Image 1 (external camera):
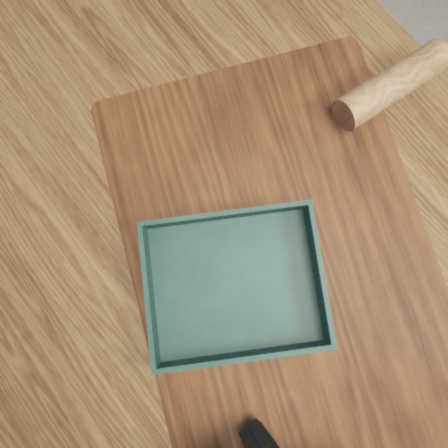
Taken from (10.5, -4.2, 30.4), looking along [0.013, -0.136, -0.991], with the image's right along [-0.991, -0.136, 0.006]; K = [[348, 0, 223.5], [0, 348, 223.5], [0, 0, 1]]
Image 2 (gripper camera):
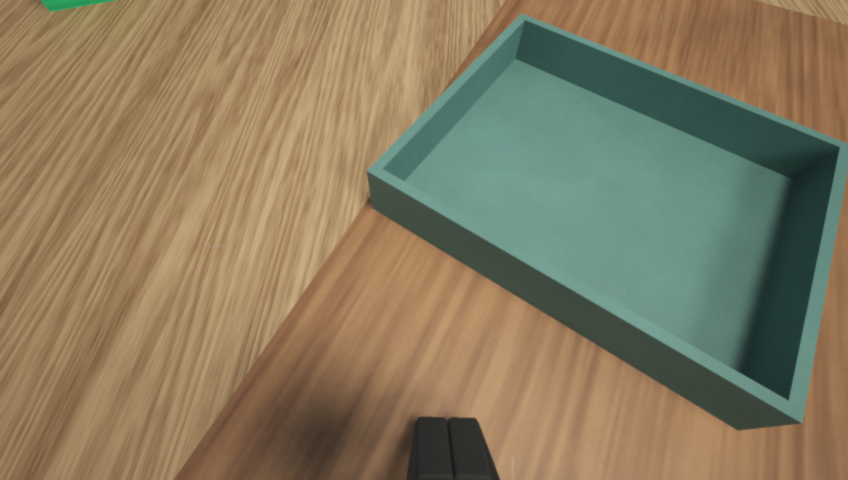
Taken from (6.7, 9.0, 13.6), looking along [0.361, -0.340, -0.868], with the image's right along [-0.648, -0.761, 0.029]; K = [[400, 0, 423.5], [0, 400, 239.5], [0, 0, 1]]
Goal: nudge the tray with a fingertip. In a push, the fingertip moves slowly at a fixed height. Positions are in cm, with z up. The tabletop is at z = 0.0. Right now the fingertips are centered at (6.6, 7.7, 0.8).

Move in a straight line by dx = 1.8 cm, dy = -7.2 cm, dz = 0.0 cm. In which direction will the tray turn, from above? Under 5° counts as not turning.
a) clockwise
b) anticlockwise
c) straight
c
